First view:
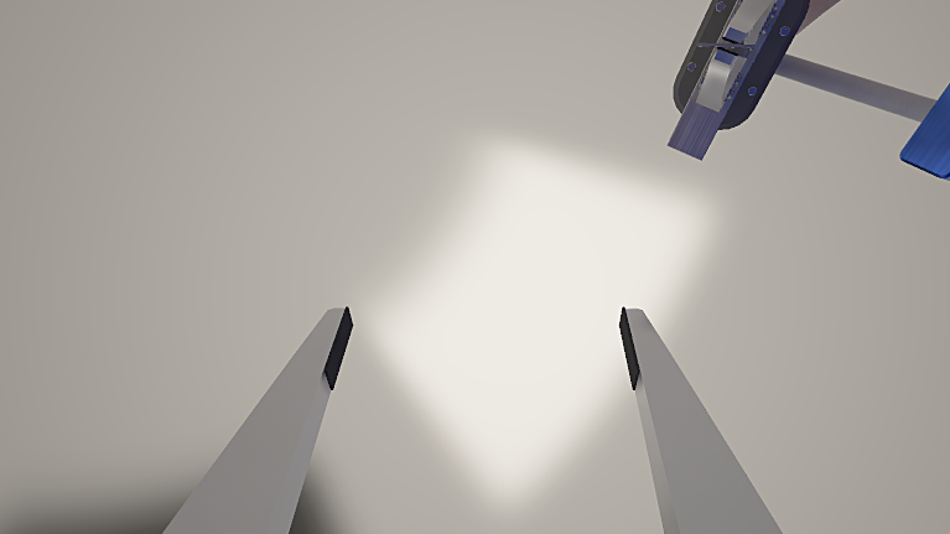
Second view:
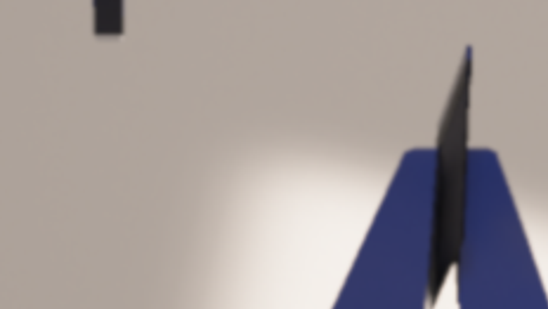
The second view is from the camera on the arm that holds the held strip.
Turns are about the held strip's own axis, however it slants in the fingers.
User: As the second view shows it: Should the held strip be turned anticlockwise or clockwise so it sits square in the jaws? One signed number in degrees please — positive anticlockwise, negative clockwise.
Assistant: 18

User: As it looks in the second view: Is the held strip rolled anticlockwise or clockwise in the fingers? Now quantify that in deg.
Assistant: Clockwise, 18 degrees
